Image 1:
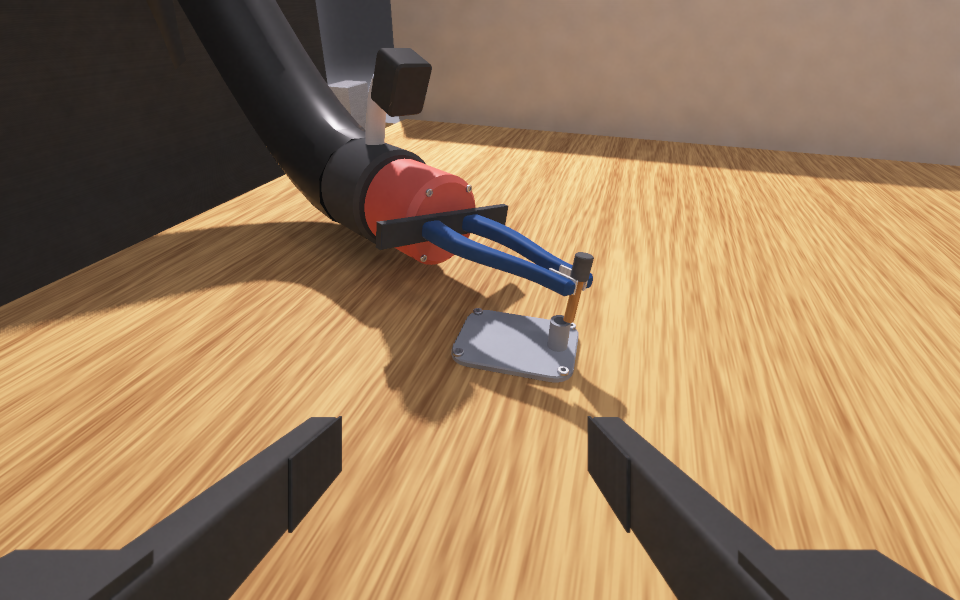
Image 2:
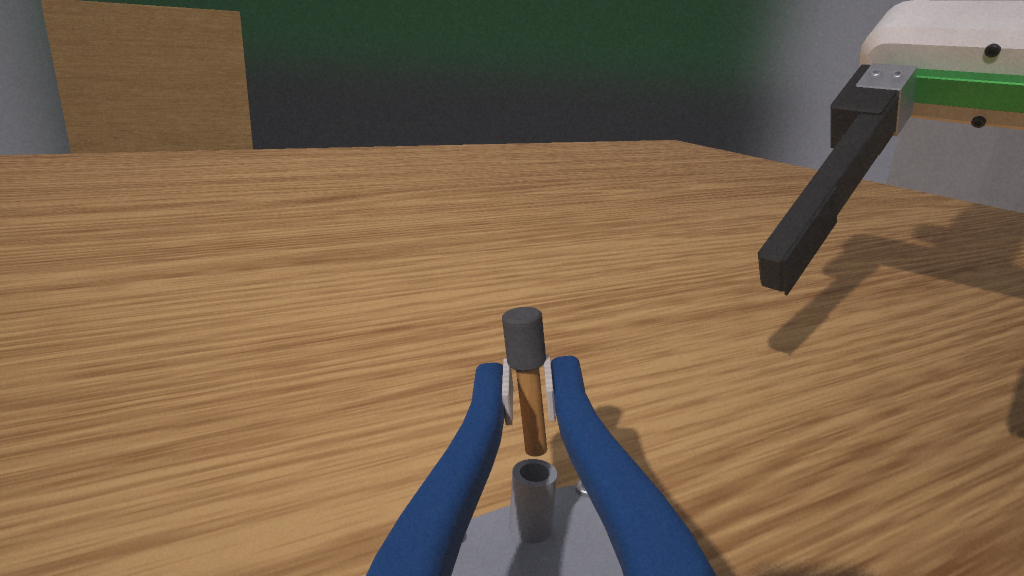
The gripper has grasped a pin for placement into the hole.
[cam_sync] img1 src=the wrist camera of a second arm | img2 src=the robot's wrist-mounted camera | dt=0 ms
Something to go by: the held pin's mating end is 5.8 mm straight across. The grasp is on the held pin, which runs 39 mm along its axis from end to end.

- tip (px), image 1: (568, 320)
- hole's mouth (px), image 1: (560, 320)
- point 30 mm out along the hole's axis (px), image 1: (566, 273)
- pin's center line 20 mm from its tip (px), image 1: (576, 287)
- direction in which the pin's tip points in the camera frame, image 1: [-0.13, 0.89, 0.45]
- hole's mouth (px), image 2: (534, 472)
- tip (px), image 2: (536, 450)
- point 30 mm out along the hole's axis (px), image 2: (542, 367)
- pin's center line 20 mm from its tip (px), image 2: (528, 382)
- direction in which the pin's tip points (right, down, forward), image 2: [0.10, 0.93, 0.35]
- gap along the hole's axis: 3.1 mm
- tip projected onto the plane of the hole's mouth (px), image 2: (535, 460)
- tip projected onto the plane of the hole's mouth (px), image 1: (567, 324)

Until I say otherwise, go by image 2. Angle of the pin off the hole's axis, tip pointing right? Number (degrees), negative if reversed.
9

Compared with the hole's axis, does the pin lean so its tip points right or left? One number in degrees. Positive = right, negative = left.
9

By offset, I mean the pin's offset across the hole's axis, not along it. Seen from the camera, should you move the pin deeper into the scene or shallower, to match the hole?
Shallower

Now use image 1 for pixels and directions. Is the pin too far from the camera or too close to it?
Too close to the camera, by 3.1 mm.

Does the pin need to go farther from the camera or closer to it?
Farther from the camera, by 3.1 mm.
